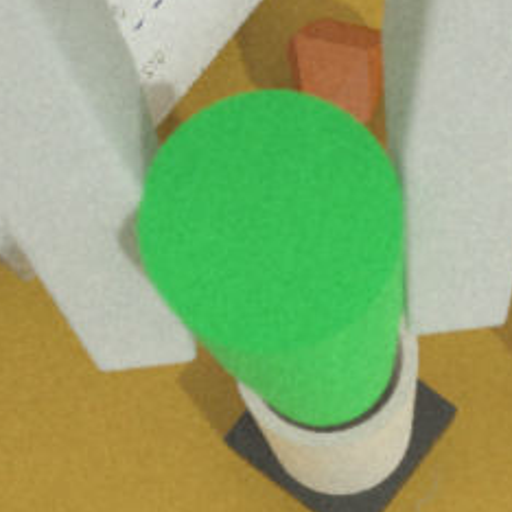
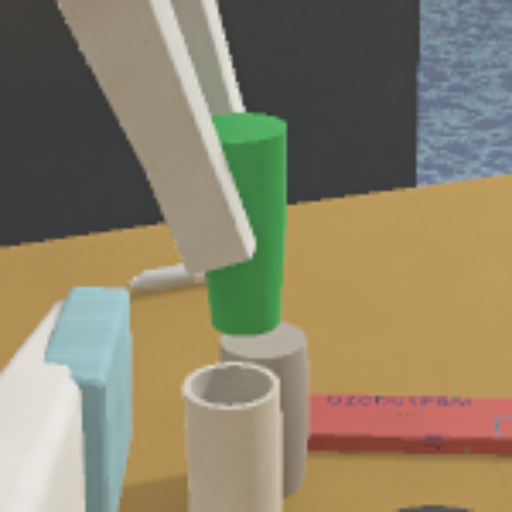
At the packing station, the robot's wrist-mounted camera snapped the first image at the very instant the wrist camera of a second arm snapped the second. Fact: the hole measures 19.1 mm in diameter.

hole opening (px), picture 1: (325, 356)
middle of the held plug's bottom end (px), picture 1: (322, 354)
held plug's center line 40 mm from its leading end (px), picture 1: (278, 242)
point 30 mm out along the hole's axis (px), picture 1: (311, 288)
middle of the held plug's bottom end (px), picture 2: (245, 320)
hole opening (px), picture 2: (231, 384)
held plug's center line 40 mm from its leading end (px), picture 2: (240, 151)
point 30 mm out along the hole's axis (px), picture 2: (227, 265)
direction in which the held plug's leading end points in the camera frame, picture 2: [0.04, 0.90, 0.43]
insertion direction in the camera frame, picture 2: [0.03, 0.92, 0.39]
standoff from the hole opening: 16.9 mm
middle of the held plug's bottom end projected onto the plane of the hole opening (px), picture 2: (247, 385)
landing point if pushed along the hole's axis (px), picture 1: (329, 385)

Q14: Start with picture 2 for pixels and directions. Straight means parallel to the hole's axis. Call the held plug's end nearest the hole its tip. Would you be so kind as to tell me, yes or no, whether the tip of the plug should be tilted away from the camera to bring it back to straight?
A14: No

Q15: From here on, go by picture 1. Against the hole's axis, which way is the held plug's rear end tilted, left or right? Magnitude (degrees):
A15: left, 2°

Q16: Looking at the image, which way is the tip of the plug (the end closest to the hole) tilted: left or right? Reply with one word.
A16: right
